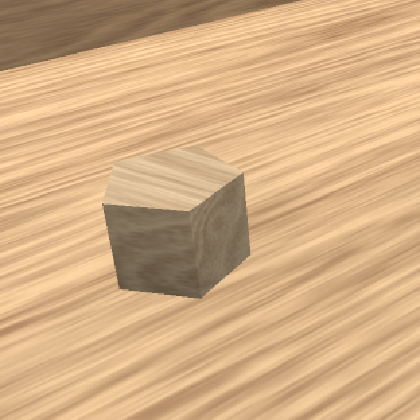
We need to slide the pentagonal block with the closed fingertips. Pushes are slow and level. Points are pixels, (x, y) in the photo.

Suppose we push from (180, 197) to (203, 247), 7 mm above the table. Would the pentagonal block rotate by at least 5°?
Yes.

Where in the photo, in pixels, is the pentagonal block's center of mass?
(175, 220)

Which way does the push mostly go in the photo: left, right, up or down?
down
